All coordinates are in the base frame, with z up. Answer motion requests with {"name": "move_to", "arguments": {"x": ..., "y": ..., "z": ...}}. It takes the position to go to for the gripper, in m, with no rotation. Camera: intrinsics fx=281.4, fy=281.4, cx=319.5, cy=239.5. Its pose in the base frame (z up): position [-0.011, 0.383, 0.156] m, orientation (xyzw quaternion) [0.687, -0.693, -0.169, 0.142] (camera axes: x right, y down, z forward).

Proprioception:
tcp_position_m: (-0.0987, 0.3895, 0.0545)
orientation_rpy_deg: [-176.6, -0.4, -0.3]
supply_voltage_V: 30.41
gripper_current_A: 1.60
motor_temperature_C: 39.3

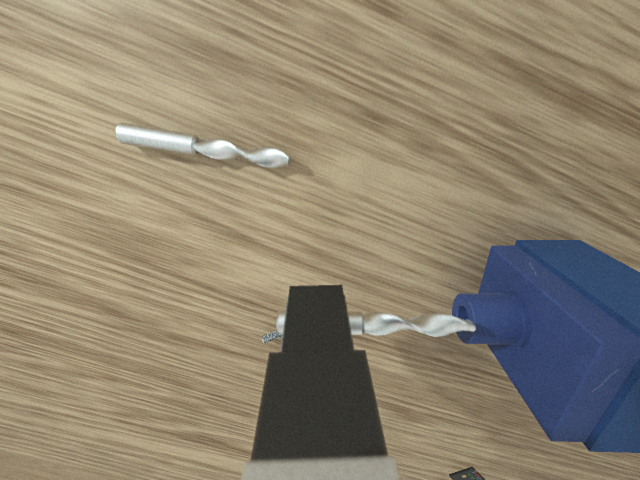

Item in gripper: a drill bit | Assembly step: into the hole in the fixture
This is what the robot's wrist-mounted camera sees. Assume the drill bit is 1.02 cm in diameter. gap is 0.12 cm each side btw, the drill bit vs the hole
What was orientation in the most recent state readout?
[-176.6, -0.4, -0.3]
